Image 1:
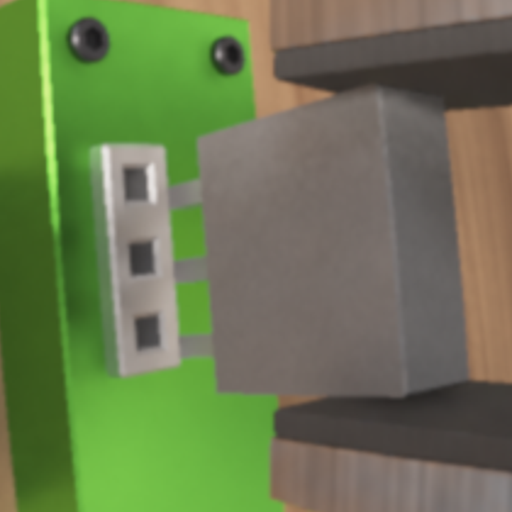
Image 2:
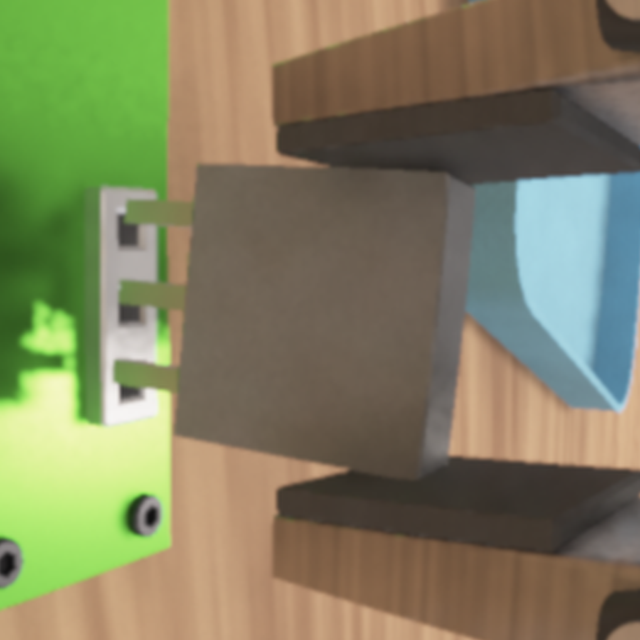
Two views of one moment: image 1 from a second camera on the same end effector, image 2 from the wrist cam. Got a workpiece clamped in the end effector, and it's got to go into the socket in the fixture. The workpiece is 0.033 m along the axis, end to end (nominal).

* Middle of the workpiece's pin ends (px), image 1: [182, 272]
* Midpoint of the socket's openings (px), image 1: [145, 258]
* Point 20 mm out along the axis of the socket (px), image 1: [288, 251]
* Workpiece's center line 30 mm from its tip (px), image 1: [396, 241]
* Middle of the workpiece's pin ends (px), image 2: [125, 291]
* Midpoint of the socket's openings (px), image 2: [132, 306]
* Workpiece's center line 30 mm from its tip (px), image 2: [413, 323]
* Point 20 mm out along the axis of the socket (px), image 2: [296, 314]
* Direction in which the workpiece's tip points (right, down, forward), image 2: [-0.85, -0.11, 0.51]
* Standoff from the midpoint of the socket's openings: 2.1 mm
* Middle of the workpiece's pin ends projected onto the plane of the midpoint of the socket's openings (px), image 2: [110, 290]
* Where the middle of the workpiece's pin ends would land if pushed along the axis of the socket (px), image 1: [169, 272]

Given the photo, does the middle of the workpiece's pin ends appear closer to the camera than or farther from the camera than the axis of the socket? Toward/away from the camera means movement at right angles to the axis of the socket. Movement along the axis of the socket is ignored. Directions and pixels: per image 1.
Farther

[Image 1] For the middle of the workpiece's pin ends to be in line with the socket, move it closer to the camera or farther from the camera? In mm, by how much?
Closer, 3.4 mm

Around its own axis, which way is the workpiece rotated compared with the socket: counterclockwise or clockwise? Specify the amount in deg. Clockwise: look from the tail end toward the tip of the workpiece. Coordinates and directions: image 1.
Clockwise, 3.4 degrees

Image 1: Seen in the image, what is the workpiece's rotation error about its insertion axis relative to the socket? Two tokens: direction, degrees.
clockwise 3.4

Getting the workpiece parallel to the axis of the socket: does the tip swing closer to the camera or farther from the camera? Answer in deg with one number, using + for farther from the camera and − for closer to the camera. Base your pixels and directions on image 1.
-6.0

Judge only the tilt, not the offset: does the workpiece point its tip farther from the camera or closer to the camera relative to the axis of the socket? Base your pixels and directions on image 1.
Farther

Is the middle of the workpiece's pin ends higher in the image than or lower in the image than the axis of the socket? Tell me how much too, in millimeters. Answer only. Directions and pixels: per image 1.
Lower, 1.6 mm

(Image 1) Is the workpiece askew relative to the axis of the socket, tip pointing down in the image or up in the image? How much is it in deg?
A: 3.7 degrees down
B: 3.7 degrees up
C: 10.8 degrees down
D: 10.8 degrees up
A

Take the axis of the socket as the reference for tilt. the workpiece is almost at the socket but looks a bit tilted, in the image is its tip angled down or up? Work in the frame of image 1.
its tip is angled down.

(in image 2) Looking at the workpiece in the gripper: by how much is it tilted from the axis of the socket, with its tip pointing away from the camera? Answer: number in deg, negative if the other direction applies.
-6.1

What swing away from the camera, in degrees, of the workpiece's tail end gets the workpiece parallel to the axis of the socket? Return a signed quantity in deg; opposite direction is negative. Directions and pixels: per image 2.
-6.1
